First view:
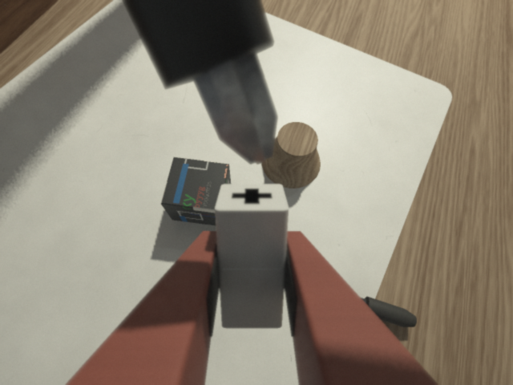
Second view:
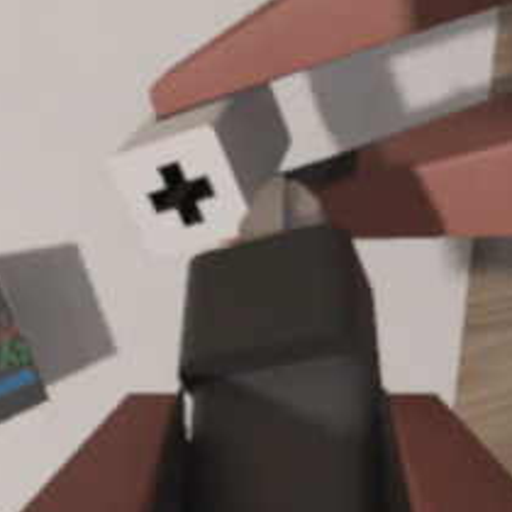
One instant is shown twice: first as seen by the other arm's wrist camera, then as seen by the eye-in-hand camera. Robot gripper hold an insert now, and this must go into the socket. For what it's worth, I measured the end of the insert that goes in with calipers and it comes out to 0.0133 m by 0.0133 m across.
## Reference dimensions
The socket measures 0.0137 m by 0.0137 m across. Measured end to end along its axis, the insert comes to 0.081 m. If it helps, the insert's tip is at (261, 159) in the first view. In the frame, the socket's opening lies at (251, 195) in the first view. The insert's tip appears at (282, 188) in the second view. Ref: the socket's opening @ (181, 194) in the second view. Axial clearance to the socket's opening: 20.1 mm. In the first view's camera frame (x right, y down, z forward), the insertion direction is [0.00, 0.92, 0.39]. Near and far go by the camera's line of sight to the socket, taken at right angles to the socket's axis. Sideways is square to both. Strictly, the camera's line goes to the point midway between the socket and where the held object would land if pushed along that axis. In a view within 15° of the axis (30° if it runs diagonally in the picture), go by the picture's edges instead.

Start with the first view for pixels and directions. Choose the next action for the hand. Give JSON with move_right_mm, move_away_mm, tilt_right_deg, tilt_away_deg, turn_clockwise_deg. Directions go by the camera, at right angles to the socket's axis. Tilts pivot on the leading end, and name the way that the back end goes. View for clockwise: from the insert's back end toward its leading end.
{"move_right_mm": -2.6, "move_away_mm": 26.0, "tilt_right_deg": 21, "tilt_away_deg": 2, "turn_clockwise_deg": -4}
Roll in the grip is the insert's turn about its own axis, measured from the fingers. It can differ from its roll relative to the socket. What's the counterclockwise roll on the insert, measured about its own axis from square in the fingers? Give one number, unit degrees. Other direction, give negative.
+19
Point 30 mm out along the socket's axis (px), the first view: (251, 103)
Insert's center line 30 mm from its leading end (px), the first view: (205, 15)
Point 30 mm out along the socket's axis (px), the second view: (133, 266)
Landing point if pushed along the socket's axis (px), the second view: (300, 146)
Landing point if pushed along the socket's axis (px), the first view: (260, 235)
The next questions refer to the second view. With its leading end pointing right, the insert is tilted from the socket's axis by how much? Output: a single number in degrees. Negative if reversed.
-17
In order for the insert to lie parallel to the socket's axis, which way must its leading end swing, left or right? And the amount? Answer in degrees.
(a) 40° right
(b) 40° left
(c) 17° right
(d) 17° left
c
